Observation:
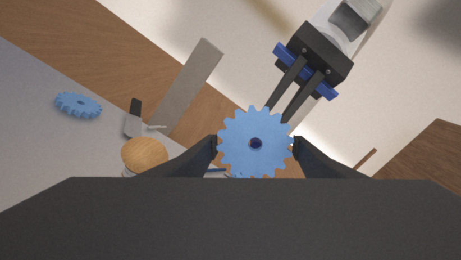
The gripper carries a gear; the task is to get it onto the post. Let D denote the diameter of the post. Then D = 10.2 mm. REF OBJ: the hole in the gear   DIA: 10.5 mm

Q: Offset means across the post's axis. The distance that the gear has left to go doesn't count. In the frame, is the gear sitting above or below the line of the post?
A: Above
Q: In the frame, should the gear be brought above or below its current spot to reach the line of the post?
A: Below
